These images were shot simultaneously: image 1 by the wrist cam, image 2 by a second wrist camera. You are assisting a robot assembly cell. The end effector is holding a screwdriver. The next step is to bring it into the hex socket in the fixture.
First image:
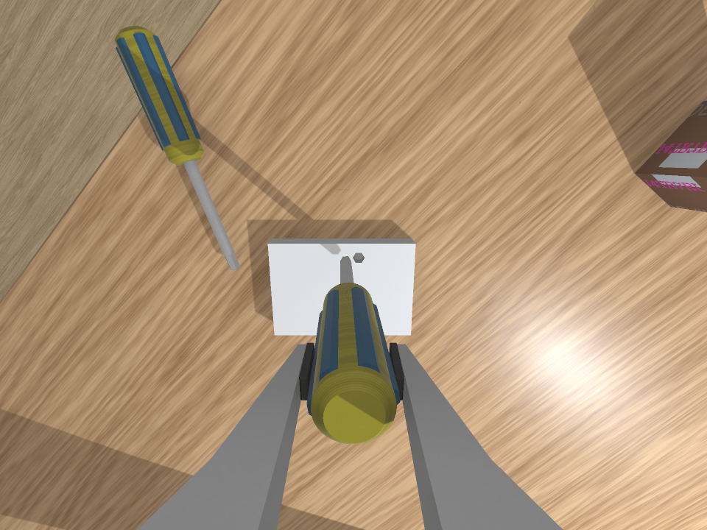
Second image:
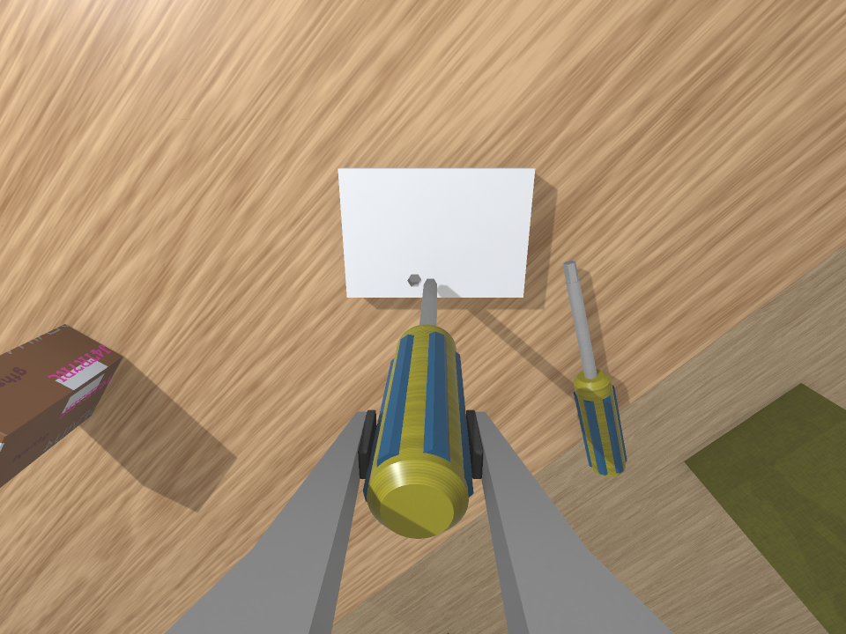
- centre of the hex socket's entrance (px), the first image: [358, 257]
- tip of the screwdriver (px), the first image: [345, 260]
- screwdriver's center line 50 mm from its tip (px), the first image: [347, 288]
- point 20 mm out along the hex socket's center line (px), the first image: [359, 267]
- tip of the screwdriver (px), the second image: [430, 284]
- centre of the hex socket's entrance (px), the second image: [414, 280]
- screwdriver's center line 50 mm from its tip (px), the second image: [428, 325]
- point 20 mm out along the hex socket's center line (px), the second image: [413, 293]
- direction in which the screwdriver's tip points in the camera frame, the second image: [0.04, -0.39, 0.92]
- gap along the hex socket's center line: 6.1 mm
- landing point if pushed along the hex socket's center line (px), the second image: [430, 280]
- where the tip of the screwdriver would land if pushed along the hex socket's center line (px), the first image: [345, 258]

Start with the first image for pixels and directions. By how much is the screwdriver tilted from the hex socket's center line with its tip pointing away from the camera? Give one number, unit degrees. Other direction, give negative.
1

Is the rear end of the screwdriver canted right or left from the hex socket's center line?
right

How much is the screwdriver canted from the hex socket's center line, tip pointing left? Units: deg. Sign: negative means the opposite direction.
2
